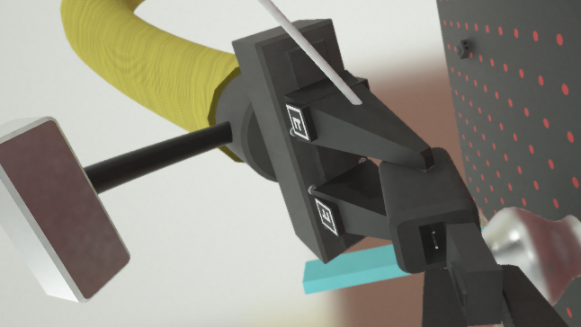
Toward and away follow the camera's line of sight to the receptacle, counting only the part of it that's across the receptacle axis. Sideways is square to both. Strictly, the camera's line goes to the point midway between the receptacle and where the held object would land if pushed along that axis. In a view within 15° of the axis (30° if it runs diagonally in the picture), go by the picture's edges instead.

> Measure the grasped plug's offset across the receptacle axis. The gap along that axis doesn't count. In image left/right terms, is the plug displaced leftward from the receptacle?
No

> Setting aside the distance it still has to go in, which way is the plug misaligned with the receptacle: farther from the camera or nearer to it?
Nearer

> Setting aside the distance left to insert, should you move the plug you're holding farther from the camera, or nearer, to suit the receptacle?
Farther

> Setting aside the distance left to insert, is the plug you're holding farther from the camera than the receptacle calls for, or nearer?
Nearer

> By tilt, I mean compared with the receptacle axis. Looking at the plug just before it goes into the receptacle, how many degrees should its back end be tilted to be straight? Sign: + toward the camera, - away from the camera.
-4°

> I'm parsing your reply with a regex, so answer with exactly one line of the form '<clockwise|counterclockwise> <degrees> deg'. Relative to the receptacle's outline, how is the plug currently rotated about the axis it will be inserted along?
clockwise 9 deg
